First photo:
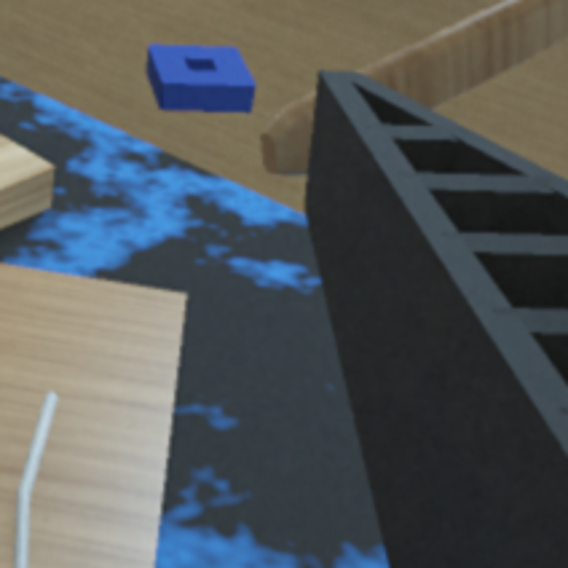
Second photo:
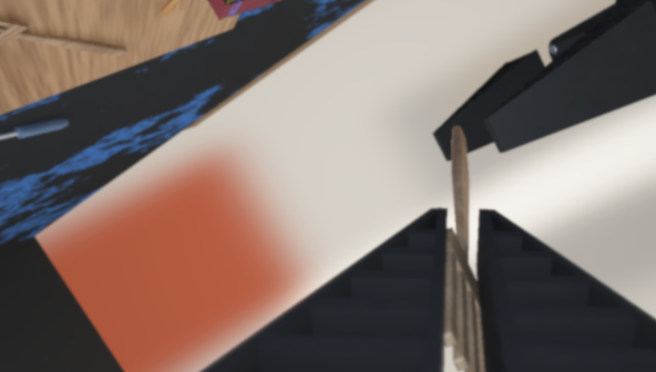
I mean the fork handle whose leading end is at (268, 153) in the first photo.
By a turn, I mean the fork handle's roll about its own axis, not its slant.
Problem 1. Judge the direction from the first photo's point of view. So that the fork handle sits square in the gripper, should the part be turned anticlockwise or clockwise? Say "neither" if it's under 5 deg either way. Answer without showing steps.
anticlockwise
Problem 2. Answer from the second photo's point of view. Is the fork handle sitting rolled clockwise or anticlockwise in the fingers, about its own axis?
anticlockwise
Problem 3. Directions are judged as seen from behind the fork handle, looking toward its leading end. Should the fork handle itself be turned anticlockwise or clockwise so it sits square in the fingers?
clockwise
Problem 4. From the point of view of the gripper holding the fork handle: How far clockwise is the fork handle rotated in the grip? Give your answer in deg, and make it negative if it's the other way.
-23
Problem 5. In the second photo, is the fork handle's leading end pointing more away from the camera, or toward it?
away
